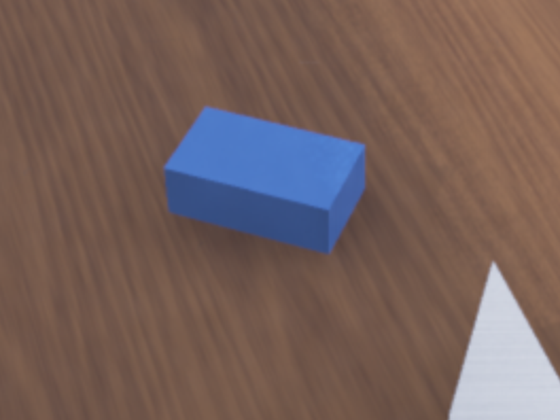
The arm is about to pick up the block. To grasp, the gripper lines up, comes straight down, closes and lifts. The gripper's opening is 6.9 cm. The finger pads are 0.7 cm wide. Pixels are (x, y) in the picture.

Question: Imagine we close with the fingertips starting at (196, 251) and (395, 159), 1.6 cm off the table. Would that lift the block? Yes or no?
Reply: No
